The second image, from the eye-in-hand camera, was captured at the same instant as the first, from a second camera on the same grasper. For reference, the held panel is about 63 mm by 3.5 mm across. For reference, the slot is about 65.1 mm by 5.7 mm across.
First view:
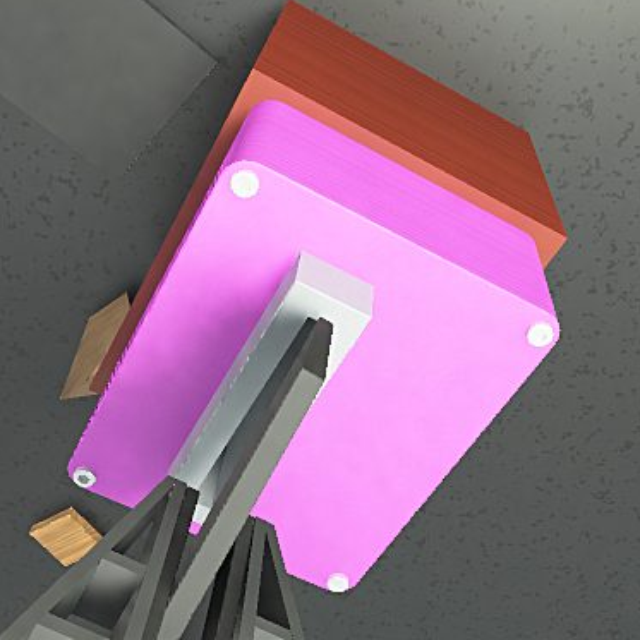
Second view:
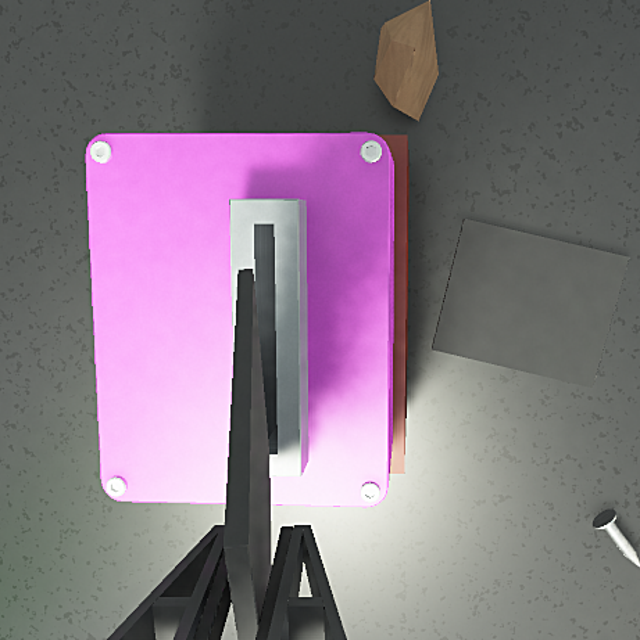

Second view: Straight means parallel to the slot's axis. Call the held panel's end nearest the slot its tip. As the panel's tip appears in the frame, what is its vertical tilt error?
Tip tilted up
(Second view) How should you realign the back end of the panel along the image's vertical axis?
Tilt it up
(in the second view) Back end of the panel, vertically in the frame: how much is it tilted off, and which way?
26°, down
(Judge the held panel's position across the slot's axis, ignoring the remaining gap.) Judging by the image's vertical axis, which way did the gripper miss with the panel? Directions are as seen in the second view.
Down
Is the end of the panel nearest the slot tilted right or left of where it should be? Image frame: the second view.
left
